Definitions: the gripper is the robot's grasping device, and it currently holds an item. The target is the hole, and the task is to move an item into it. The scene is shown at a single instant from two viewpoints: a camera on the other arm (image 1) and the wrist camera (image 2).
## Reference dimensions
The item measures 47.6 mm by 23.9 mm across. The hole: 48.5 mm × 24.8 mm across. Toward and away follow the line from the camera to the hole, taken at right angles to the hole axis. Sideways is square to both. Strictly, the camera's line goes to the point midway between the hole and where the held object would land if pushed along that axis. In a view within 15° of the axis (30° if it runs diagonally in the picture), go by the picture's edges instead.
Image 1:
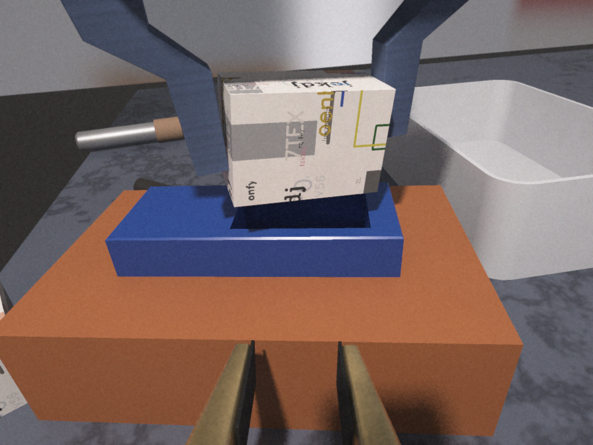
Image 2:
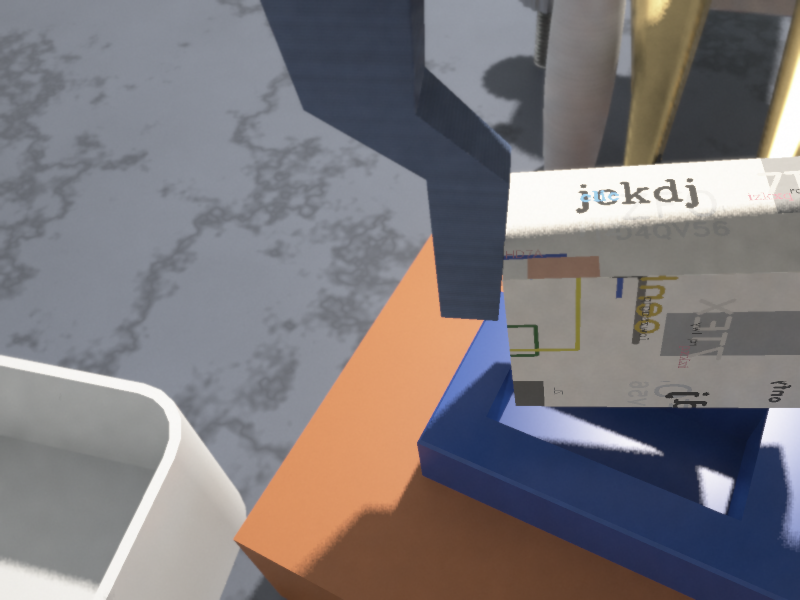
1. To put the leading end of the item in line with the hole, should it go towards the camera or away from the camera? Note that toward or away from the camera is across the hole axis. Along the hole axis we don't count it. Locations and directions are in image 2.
Towards
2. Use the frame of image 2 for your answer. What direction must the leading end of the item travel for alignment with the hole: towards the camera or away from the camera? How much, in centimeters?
0.54 cm towards
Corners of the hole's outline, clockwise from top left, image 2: [532, 323], [769, 406], [741, 521], [485, 416]
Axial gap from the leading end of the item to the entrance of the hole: 1.41 cm
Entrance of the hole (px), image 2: [625, 411]
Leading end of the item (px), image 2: [648, 351]
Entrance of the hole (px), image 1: [301, 210]
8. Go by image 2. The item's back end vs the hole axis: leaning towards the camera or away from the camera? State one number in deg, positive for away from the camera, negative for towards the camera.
1.3
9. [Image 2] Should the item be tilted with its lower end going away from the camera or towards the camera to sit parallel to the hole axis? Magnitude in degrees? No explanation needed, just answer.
1.3 degrees away
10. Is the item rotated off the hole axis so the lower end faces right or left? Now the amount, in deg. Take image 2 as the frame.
6.1 degrees right
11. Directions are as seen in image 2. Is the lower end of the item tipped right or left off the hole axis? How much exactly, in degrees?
6.1 degrees right
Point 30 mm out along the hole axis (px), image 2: [655, 322]
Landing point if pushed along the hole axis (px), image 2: [634, 390]
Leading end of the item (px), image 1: [298, 182]
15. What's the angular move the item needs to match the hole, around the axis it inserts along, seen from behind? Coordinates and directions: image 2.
21.2 degrees clockwise
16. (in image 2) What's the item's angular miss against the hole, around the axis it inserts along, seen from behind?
21.2 degrees counterclockwise
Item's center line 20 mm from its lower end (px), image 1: [301, 125]
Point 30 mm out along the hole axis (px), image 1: [297, 131]
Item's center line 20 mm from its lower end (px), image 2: [658, 277]
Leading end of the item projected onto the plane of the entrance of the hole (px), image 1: [300, 218]
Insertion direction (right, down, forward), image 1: [0.05, 0.85, 0.52]
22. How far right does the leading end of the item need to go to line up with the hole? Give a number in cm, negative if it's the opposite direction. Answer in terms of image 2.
-0.03
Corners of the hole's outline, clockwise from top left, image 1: [242, 195], [365, 194], [370, 227], [229, 229]
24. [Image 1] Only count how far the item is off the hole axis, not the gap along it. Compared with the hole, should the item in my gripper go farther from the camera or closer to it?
It should go farther from the camera.
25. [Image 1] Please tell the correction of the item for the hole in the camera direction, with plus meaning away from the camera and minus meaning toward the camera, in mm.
+5.4 mm
